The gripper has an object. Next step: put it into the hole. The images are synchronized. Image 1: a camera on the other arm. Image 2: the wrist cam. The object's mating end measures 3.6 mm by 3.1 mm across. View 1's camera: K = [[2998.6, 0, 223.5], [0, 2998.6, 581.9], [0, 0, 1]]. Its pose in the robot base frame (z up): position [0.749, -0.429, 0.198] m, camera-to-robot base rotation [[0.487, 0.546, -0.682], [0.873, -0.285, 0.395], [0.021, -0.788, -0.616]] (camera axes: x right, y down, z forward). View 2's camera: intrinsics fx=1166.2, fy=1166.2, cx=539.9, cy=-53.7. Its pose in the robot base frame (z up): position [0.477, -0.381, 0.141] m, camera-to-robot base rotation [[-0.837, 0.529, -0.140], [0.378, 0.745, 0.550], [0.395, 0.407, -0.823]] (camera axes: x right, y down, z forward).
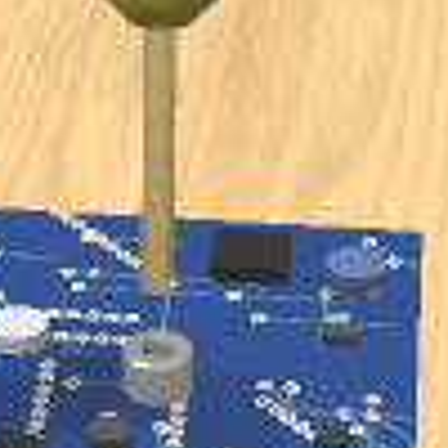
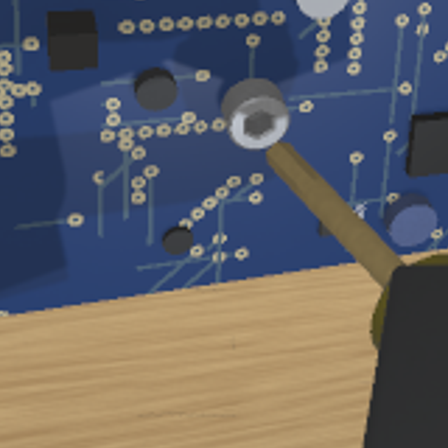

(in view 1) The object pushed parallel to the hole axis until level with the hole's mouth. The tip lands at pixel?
[156, 343]
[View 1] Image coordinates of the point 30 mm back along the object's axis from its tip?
[160, 27]
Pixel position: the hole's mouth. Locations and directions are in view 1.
[157, 347]
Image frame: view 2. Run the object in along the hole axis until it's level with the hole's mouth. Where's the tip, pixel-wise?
[266, 123]
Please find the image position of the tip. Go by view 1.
[157, 292]
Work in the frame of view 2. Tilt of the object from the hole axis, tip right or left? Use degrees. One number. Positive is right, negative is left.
-14
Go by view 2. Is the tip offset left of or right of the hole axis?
right
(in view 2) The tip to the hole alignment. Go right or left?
left
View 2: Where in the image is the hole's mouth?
[259, 125]
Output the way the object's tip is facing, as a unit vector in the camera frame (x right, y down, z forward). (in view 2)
[-0.62, -0.37, 0.69]
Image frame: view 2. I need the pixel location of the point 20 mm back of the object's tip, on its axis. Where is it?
[357, 237]
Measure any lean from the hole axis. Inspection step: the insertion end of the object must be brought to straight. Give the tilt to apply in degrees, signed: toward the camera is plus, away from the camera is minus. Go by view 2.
-4°
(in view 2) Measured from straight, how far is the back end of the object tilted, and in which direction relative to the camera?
4°, away from the camera
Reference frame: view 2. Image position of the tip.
[277, 151]
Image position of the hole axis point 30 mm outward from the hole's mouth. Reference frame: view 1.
[159, 113]
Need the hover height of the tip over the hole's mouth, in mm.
7 mm
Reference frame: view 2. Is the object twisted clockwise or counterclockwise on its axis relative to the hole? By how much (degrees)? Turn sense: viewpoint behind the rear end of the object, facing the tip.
Can't tell exactly from this view: somewhere between 17° clockwise and 13° counterclockwise. A closer look or another angle would help.
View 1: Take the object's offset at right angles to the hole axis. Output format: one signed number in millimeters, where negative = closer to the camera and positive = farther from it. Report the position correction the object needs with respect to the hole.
-1
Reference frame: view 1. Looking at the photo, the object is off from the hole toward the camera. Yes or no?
No
